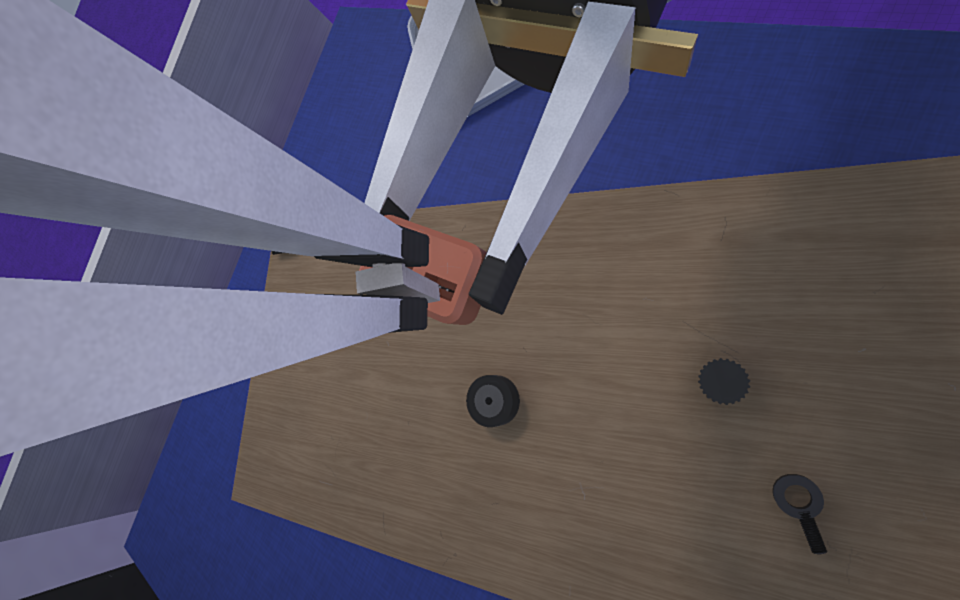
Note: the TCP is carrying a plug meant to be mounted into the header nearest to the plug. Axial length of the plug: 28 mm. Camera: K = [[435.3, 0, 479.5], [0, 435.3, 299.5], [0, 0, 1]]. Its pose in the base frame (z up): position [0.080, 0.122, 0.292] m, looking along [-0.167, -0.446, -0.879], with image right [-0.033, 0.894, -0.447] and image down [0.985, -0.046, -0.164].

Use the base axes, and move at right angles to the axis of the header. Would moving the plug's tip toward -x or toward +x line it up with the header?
-x
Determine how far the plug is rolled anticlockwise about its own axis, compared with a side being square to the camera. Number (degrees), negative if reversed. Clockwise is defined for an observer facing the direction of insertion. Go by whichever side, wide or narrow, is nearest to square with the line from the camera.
+31
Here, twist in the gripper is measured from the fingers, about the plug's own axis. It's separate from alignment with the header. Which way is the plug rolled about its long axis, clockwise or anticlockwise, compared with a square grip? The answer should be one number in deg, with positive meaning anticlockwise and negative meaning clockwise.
+11
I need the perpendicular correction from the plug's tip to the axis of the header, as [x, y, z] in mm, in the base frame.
[-3.9, 1.6, 0.1]
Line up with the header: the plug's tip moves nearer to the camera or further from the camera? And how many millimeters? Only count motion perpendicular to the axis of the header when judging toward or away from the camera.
Nearer, 0.6 mm
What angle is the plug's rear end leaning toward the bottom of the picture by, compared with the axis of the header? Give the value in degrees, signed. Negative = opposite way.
-5
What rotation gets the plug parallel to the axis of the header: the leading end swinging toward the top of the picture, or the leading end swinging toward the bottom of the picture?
Up
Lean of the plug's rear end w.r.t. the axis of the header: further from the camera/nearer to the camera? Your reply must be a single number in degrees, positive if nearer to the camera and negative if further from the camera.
+1
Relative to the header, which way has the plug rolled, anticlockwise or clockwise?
Anticlockwise
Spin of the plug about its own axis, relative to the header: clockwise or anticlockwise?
Anticlockwise
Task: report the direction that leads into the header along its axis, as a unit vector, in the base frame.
[-0.08, -0.13, -0.99]
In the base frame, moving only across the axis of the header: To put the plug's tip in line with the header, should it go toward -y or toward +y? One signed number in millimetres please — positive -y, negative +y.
-1.6
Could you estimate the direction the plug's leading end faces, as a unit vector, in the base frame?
[-0.01, -0.18, -0.98]
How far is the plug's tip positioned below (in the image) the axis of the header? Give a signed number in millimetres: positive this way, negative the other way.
+4.2
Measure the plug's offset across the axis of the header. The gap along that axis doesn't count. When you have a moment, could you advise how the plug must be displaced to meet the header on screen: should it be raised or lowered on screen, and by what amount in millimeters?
Raised, 4.2 mm
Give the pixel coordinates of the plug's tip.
[422, 295]
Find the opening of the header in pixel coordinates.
[438, 286]
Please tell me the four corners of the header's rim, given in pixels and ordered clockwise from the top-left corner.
[425, 271], [457, 284], [450, 301], [419, 288]
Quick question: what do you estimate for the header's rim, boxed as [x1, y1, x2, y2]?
[419, 271, 457, 301]
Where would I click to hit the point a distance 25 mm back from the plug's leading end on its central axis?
[384, 279]
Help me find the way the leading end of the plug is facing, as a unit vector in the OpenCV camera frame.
[0.28, 0.16, 0.95]
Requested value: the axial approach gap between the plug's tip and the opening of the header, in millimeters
8.7 mm
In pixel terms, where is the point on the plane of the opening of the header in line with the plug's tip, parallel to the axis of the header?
[433, 298]
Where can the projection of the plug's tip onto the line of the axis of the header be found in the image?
[426, 283]
